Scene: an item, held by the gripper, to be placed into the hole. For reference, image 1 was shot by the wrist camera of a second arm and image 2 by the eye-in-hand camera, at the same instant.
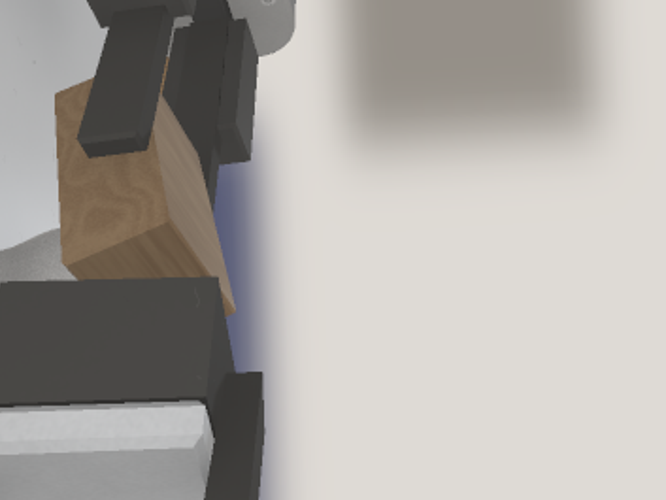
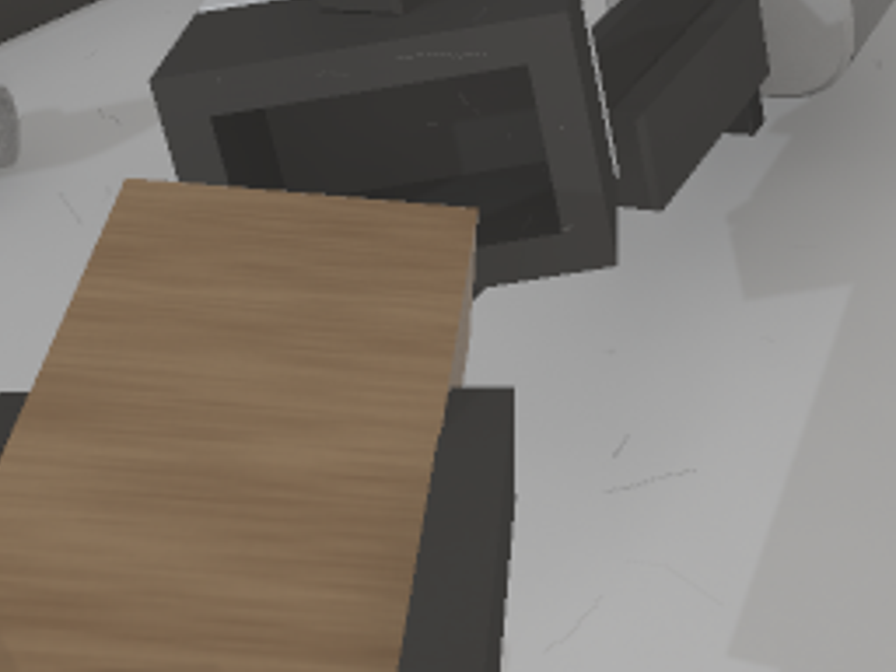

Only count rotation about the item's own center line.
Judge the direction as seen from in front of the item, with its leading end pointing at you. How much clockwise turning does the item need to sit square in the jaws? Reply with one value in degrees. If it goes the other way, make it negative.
5
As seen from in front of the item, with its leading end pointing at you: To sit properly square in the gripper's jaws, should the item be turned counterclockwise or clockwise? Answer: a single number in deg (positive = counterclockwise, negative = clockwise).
-5
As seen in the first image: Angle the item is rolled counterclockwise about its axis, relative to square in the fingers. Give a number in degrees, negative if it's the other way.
5
